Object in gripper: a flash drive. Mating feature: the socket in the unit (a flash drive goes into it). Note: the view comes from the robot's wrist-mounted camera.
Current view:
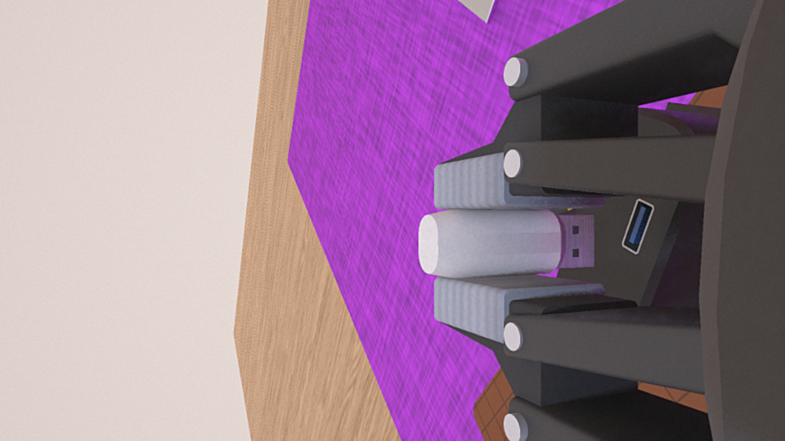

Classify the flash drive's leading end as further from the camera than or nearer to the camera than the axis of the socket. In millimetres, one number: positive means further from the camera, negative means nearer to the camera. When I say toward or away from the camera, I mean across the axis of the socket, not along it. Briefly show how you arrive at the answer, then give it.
Leading end at (587, 240), socket at (637, 226)
Gap along the axis ≈ 15.8 mm
Pushed straight in, it lands at (636, 239)
Its miss has a component of 1.0 px further from the camera
Scale that way ≈ 3.27 px/mm
Offset = 1.0 / 3.27 = 0.3 mm
=> +0.3
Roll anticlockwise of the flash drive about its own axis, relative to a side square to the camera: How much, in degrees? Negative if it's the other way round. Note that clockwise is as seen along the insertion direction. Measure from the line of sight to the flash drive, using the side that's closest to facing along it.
-3
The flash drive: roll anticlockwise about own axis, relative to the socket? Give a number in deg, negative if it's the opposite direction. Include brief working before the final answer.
Across its leading end, its midline runs from (587, 215) to (587, 266)
Matched to the socket, that would run from (595, 217) to (580, 263)
So it's rolled about 24° anticlockwise
=> +24
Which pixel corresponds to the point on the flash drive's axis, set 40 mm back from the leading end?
(438, 243)
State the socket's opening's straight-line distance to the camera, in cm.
14.9 cm
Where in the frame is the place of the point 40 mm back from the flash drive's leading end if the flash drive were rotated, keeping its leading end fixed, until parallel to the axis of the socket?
(438, 243)
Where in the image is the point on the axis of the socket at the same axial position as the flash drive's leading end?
(588, 226)
